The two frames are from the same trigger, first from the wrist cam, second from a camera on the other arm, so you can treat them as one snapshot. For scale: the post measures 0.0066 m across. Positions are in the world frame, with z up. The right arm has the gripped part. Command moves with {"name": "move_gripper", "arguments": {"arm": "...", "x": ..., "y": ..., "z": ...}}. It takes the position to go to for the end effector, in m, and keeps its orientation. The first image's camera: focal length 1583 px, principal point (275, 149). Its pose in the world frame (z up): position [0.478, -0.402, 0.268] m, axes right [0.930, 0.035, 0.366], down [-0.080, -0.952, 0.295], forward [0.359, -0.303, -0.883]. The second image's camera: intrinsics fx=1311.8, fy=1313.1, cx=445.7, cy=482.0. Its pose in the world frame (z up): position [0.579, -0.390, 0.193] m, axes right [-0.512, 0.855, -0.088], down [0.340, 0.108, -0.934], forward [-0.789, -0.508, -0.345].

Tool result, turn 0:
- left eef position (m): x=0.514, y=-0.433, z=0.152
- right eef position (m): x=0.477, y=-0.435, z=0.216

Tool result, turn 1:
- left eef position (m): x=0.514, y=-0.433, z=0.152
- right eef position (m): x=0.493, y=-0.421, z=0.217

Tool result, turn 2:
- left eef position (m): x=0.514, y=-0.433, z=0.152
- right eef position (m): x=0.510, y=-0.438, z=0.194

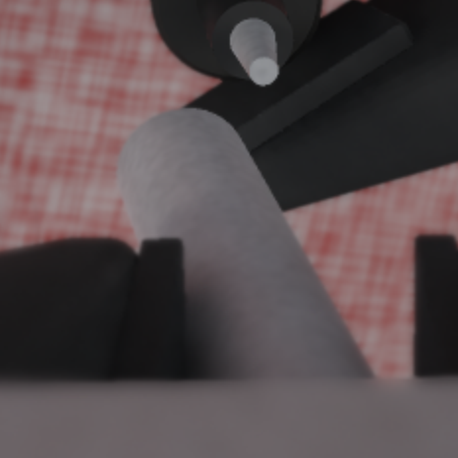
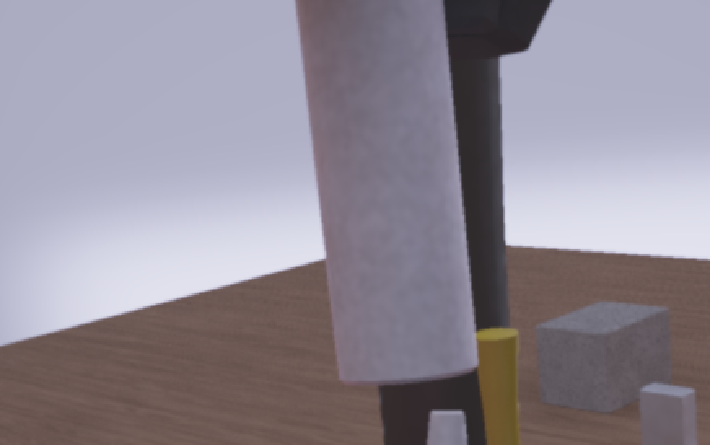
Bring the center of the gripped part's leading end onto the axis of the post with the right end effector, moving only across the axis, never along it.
{"name": "move_gripper", "arguments": {"arm": "right", "x": 0.515, "y": -0.432, "z": 0.196}}
